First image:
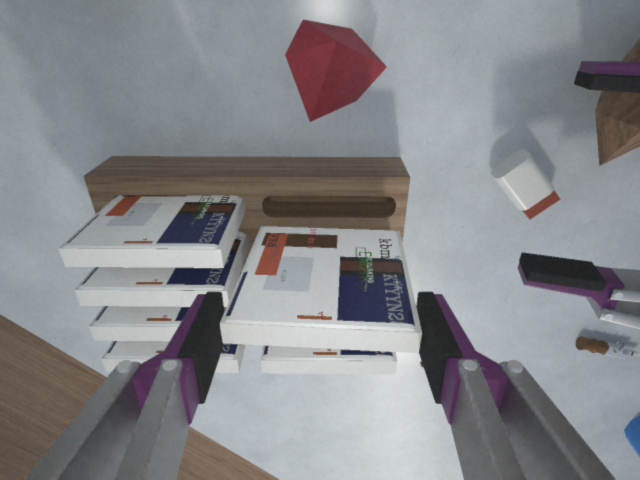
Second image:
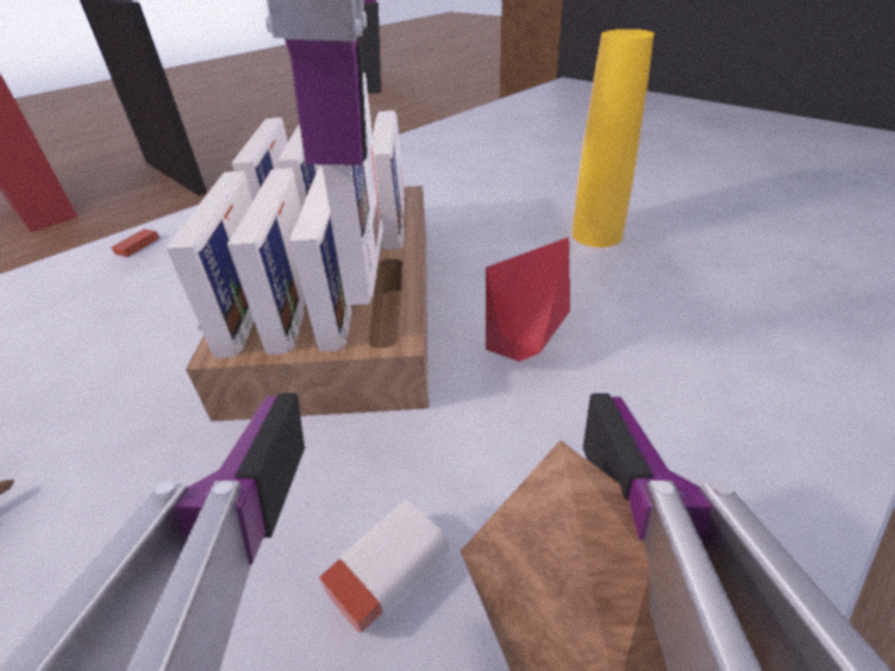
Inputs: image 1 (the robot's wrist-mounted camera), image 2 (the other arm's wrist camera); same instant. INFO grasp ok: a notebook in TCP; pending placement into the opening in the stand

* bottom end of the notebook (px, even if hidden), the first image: [328, 236]
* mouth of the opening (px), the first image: [328, 206]
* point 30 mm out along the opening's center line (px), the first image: [329, 229]
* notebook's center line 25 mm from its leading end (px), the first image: [326, 258]
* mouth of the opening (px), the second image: [387, 298]
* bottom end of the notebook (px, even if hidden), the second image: [366, 261]
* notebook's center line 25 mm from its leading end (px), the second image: [360, 218]
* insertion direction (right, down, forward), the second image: [0.05, 0.78, 0.62]
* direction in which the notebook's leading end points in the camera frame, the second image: [0.04, 0.82, 0.58]
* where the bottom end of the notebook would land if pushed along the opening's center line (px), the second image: [372, 298]
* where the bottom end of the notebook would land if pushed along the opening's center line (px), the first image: [328, 218]

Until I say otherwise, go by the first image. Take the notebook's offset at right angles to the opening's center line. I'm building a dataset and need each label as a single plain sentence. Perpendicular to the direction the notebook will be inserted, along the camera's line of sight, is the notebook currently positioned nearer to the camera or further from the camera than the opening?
It is positioned further from the camera.

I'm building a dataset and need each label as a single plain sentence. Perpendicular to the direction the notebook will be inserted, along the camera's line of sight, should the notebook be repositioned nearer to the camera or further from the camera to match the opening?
It should be repositioned nearer to the camera.

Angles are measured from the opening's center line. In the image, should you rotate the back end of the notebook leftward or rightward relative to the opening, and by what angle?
Rightward, 3°

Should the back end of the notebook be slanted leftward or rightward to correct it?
It should be slanted rightward.
